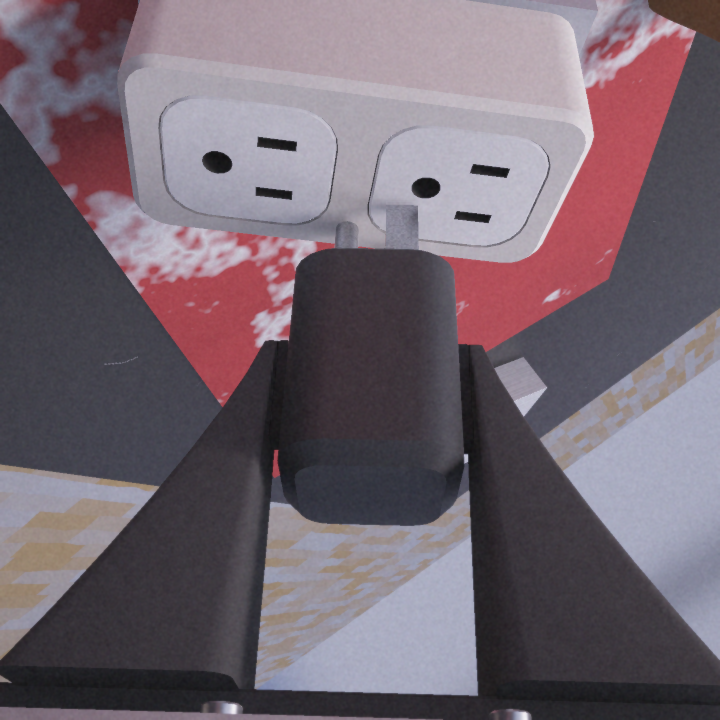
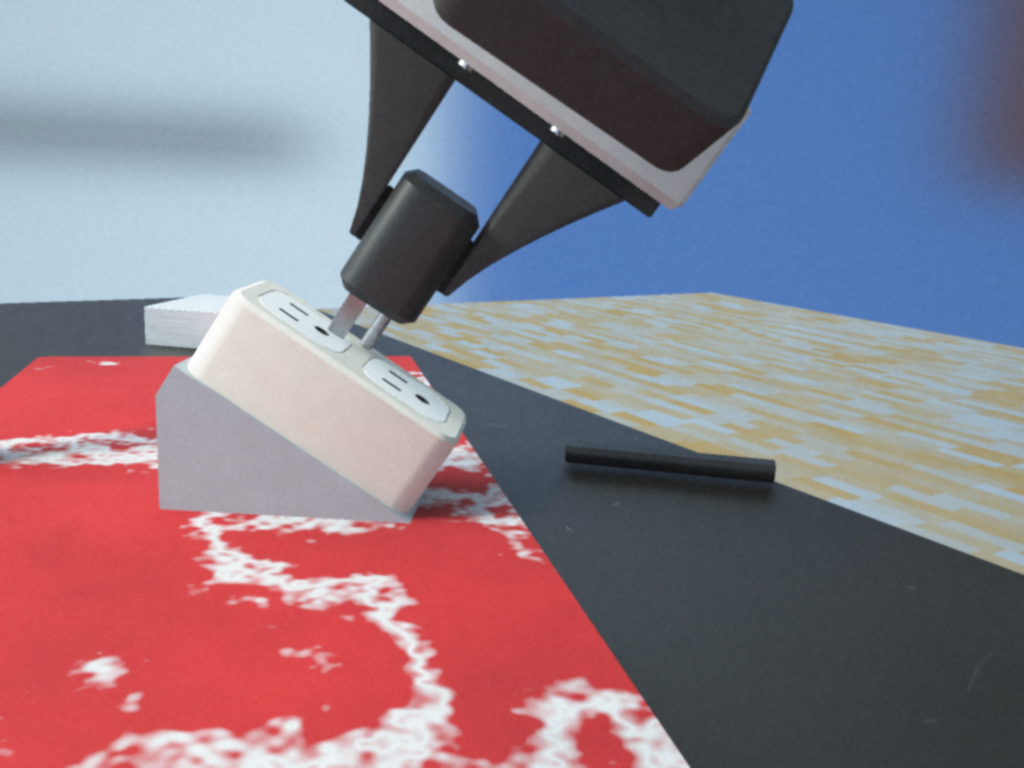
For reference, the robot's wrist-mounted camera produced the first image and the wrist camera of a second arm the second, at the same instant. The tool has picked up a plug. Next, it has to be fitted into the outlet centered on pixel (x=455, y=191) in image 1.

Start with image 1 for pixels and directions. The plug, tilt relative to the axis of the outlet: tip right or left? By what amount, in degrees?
0°

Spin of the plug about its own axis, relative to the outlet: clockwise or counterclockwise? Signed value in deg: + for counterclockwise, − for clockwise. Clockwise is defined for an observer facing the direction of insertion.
8

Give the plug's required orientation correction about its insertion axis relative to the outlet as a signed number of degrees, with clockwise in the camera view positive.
8°

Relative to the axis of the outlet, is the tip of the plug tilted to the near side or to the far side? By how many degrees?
Far side, 1°

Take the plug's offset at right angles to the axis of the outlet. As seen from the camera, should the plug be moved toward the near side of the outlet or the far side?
near
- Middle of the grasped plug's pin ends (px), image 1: (375, 228)
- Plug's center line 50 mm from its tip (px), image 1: (371, 442)
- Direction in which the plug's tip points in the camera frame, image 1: [0.03, -0.83, 0.56]
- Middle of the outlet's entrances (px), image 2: (307, 320)
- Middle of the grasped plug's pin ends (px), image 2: (350, 337)
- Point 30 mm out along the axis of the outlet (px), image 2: (355, 246)
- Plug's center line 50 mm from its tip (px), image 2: (429, 217)
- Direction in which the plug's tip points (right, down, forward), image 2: [-0.57, 0.79, 0.22]
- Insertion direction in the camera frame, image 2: [-0.57, 0.80, 0.20]
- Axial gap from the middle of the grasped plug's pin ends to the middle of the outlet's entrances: 0 mm
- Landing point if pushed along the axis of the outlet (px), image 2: (349, 338)
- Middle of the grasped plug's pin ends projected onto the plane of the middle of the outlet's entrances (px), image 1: (375, 227)
